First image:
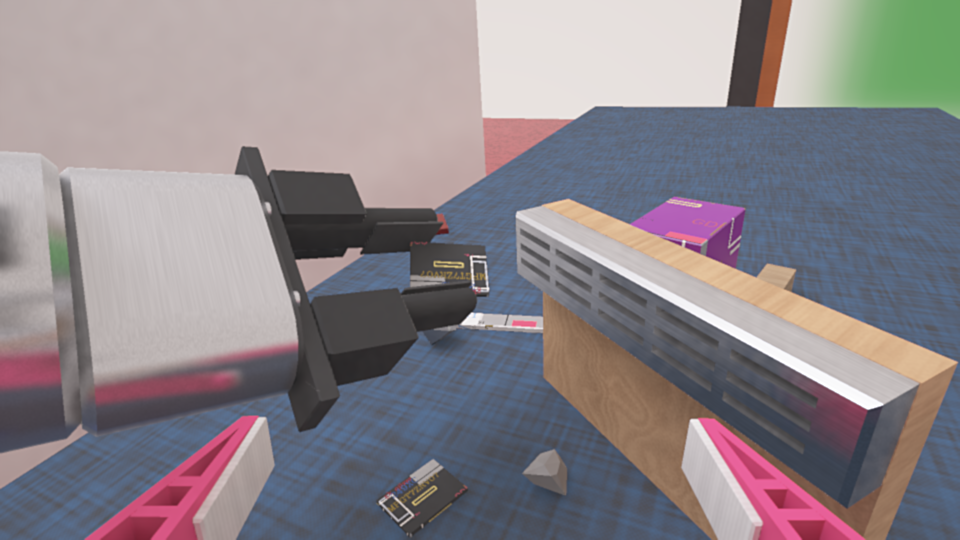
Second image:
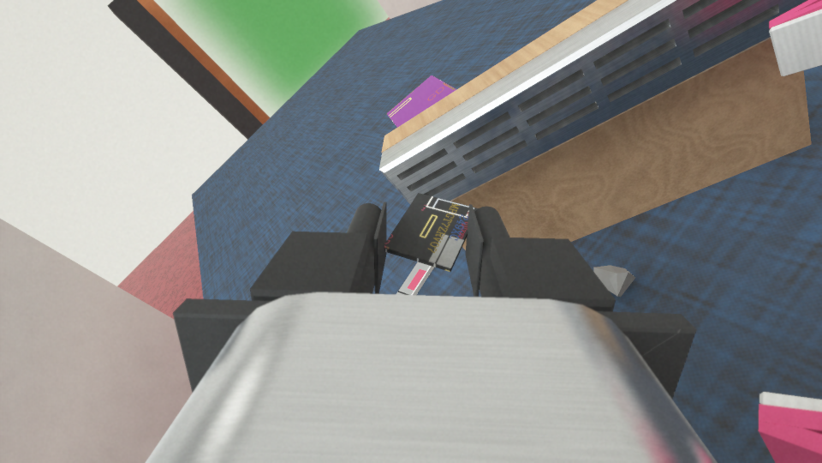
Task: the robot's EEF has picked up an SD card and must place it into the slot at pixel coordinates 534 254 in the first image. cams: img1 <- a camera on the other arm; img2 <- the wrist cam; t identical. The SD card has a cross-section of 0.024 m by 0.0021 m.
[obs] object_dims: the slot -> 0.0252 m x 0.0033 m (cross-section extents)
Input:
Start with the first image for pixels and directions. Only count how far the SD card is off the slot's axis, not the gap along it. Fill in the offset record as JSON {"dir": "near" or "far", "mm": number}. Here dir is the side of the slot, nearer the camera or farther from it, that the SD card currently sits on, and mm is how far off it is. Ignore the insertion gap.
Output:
{"dir": "near", "mm": 11.1}
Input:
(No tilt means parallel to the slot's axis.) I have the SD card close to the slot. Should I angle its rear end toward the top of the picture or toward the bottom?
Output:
Bottom
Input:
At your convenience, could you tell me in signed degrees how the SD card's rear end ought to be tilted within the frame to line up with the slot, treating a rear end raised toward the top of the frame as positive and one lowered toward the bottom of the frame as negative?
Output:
-17°
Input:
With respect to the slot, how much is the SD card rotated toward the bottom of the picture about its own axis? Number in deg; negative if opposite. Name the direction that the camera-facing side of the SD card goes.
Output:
36
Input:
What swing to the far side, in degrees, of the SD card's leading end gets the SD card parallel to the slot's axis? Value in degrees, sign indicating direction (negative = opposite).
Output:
10
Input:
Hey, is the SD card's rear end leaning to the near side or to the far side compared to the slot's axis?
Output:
Far side
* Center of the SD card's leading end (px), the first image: [486, 270]
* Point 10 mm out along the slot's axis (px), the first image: [515, 259]
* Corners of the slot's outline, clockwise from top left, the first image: [520, 242], [549, 260], [549, 267], [520, 248]
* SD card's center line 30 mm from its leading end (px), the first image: [414, 267]
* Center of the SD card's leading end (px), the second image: [447, 202]
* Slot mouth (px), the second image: [431, 176]
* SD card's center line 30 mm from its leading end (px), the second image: [418, 255]
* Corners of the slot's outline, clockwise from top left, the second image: [406, 187], [453, 160], [457, 166], [410, 191]
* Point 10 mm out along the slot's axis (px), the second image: [431, 190]
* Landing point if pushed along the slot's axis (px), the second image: [446, 159]
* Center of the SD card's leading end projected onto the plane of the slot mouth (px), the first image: [547, 254]
